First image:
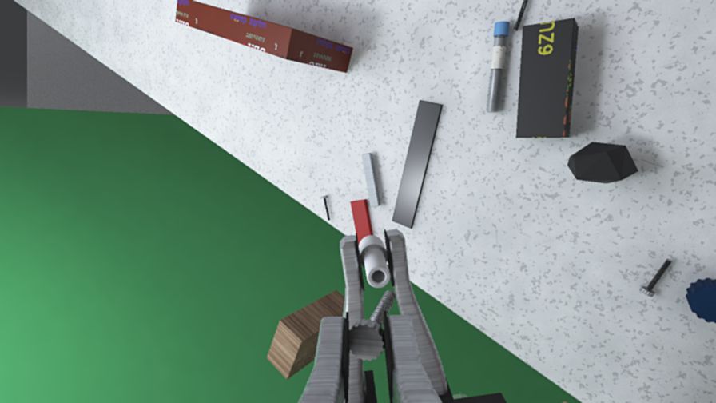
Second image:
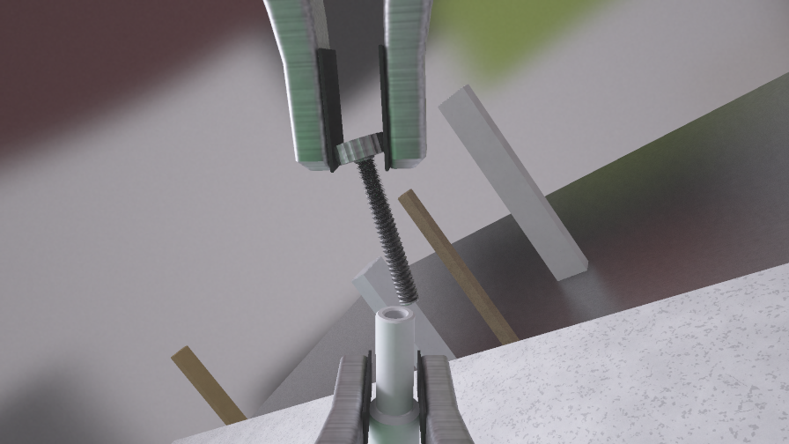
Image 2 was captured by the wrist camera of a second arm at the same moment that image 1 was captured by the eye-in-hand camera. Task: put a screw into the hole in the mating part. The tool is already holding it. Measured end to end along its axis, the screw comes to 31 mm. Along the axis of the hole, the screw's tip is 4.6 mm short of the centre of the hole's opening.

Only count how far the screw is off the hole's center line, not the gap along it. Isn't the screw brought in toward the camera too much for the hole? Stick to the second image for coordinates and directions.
Yes

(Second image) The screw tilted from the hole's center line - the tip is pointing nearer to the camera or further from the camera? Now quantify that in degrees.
3° nearer

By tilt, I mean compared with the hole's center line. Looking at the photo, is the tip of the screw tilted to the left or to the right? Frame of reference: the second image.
To the right.

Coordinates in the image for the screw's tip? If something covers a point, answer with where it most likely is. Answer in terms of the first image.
(390, 296)

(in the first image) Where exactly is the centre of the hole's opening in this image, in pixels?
(378, 277)

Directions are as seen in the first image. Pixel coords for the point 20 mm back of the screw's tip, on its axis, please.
(375, 322)

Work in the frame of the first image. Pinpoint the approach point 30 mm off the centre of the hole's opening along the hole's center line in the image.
(388, 317)

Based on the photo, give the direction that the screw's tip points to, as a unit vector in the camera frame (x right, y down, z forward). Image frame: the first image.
[0.28, -0.14, 0.95]

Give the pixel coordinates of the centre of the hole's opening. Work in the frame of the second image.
(395, 313)

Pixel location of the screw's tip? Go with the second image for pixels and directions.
(410, 301)

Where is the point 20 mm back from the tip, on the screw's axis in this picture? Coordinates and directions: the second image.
(377, 200)

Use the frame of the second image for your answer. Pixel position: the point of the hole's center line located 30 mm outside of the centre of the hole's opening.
(396, 163)

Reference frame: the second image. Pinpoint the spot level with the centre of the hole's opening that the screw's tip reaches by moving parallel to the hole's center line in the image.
(409, 324)

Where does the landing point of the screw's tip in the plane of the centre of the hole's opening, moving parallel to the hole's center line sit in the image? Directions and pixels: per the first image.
(388, 290)
